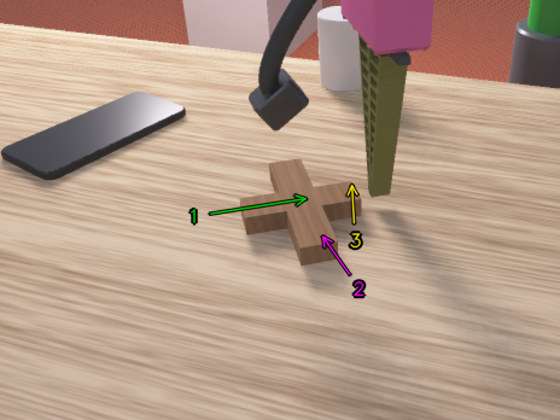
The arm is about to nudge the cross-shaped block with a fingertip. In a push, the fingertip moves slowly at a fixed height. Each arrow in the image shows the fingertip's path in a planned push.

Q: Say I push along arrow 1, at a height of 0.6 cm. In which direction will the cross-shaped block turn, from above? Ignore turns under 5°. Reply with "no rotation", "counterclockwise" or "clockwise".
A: clockwise
